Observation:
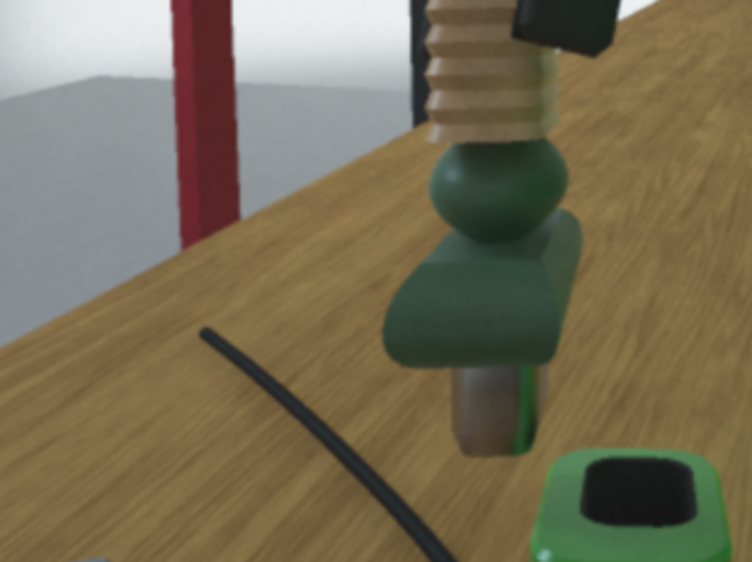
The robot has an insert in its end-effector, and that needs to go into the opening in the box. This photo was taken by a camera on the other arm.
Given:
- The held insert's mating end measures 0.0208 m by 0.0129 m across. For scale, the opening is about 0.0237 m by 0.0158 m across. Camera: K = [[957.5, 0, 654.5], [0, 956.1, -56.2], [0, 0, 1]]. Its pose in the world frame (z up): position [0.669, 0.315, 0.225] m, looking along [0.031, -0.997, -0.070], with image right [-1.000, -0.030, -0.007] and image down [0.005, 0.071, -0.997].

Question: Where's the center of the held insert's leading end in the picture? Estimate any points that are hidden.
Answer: (502, 432)
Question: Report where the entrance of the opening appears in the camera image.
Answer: (638, 488)
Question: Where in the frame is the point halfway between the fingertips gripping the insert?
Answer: (502, 57)
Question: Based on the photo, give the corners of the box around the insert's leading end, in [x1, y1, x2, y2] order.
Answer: [457, 410, 542, 458]
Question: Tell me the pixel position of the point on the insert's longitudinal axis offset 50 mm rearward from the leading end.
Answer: (500, 99)
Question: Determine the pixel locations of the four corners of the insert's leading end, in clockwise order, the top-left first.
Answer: (476, 412), (542, 410), (531, 455), (457, 458)
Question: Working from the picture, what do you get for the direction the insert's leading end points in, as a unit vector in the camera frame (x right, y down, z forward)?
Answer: [0.02, 0.99, -0.10]
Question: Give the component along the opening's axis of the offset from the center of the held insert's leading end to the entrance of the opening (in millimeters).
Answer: 7.4 mm
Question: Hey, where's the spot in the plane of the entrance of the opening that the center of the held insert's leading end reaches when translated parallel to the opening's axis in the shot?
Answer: (499, 485)
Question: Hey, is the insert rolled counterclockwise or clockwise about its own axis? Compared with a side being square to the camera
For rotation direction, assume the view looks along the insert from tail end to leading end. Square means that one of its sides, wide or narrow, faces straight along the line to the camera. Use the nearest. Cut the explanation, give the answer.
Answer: Clockwise
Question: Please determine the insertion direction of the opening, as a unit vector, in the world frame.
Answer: [0.03, 0.21, -0.98]
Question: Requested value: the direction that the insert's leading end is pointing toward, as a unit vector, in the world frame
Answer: [-0.02, 0.17, -0.99]
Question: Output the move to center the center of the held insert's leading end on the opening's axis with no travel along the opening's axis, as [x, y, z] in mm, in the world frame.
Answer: [-20.9, -0.5, -0.7]
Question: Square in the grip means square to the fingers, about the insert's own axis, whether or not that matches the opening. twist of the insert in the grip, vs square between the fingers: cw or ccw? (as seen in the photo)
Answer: cw
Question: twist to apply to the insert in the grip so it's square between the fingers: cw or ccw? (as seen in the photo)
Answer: ccw
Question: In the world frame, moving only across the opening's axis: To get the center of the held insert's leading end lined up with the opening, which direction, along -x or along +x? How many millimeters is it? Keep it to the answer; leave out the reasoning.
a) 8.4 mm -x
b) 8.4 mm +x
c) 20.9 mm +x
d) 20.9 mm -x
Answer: d
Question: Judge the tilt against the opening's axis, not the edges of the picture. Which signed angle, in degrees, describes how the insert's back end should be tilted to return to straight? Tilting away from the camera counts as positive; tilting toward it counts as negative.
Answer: +2°
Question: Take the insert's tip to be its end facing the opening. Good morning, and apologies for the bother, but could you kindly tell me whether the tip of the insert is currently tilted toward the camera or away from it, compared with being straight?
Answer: Away
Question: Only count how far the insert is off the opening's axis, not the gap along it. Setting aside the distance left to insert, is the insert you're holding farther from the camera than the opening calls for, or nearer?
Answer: Farther
